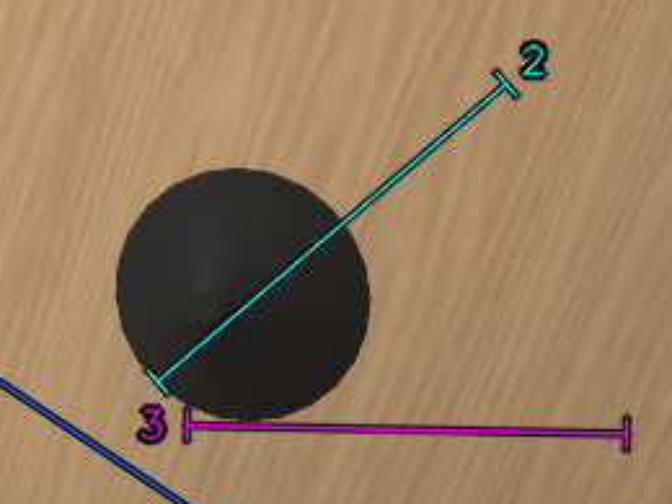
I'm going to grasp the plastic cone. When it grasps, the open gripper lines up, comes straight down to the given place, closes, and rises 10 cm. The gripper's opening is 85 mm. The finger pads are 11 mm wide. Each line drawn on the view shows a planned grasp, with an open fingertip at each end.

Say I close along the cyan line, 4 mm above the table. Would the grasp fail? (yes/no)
yes
